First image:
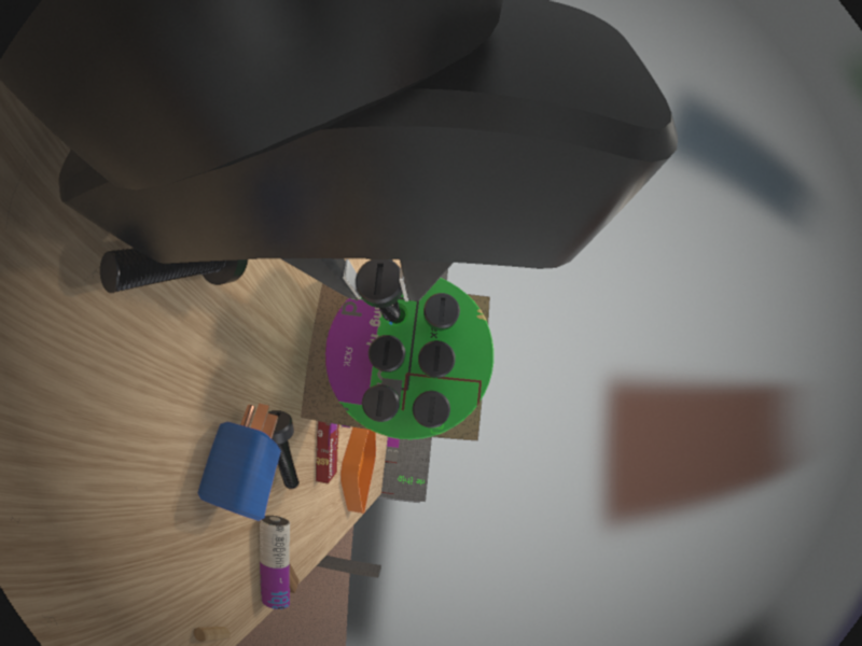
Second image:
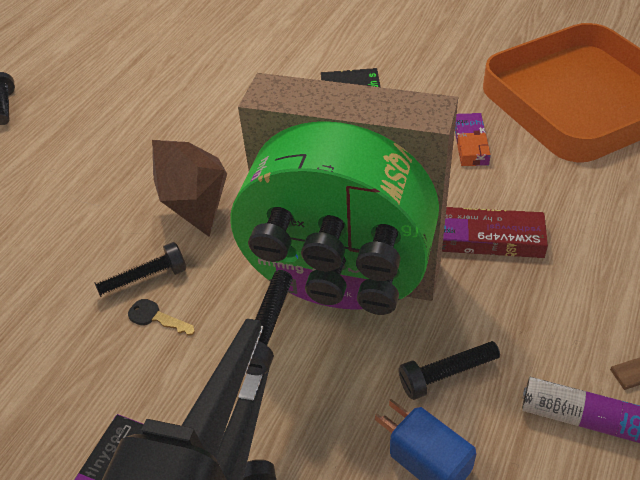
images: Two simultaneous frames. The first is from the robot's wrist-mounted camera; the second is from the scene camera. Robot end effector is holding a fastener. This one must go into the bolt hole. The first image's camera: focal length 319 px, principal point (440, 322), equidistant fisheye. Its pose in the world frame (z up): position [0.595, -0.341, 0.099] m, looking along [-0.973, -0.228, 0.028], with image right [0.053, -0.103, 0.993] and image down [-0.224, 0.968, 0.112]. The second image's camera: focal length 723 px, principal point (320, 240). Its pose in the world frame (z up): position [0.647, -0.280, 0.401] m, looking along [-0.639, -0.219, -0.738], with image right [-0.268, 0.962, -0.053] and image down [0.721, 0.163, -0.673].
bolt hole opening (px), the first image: (396, 314)
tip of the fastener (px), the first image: (391, 313)
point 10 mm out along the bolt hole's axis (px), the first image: (395, 310)
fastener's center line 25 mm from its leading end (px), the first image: (387, 302)
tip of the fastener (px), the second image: (283, 276)
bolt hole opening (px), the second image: (285, 252)
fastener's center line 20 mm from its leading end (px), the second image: (273, 302)
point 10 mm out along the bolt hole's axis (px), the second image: (280, 265)
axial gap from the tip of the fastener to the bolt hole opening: 17 mm
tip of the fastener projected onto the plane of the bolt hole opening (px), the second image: (291, 255)
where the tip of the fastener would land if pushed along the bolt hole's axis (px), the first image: (393, 319)
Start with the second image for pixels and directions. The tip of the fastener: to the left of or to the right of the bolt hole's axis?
right
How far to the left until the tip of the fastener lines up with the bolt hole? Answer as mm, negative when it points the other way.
4
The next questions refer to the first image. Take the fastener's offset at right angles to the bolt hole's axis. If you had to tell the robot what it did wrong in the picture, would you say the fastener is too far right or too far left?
I'd say it's too far left.
